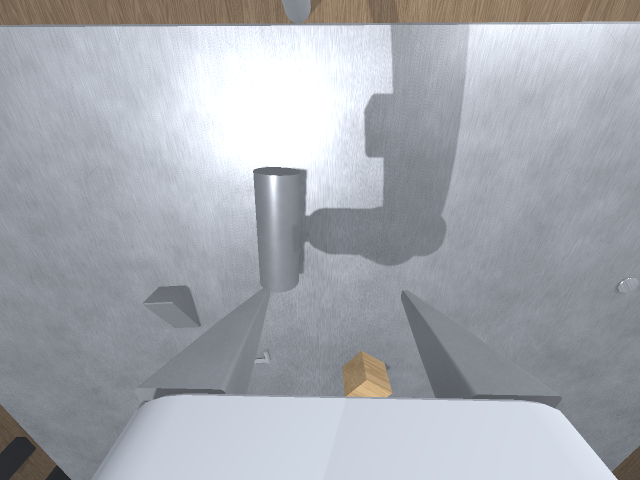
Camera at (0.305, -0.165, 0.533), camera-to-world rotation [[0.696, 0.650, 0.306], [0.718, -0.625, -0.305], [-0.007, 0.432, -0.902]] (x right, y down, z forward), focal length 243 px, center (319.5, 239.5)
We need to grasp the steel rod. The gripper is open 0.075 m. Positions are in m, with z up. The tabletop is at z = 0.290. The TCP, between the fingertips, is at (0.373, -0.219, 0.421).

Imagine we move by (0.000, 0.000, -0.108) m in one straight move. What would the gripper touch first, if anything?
The steel rod
